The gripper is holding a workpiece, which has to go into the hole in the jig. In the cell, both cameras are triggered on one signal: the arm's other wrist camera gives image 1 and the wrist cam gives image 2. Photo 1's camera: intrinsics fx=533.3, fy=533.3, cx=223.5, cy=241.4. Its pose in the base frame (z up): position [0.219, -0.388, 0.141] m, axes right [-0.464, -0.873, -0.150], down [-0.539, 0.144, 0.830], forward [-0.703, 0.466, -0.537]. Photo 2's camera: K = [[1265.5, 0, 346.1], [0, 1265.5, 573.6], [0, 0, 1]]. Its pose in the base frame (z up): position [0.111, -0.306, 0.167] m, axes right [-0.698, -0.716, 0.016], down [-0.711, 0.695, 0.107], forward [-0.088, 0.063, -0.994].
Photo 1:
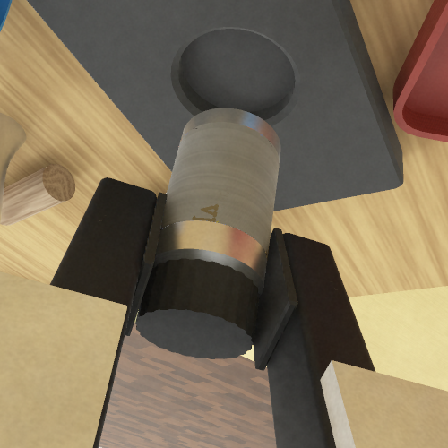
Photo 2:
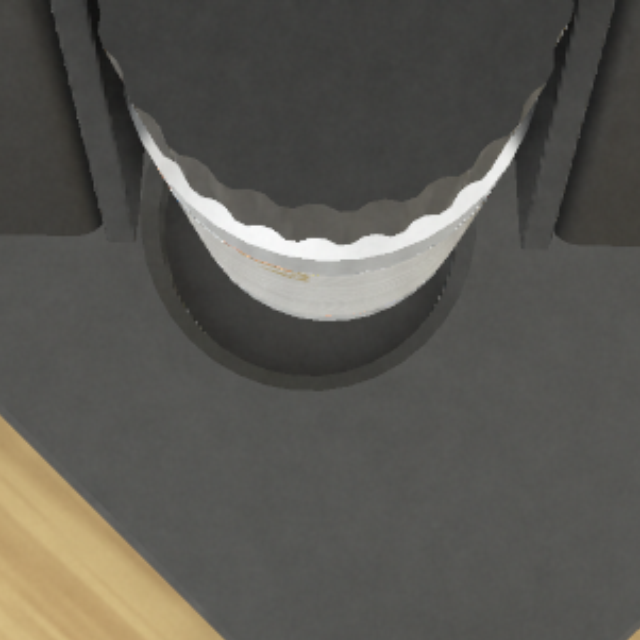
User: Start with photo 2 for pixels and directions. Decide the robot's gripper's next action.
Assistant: It's lined up and straight, so slide it straight in.
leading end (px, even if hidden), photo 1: (232, 140)
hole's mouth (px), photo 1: (235, 84)
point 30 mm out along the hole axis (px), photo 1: (219, 158)
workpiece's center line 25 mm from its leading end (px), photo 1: (218, 212)
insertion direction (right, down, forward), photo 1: [0.15, -0.83, 0.54]
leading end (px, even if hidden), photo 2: (329, 182)
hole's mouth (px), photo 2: (309, 221)
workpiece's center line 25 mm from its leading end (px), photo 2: (330, 119)
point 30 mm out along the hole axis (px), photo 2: (304, 167)
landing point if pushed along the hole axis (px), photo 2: (329, 220)
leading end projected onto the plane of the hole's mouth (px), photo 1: (242, 86)
